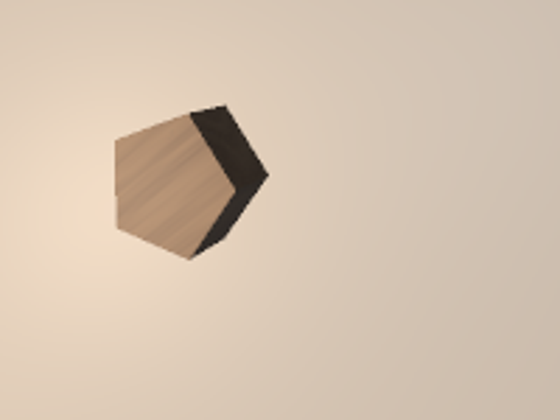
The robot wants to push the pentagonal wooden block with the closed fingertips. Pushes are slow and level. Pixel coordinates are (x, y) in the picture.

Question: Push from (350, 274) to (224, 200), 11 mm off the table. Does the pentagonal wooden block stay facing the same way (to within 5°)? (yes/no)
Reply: yes
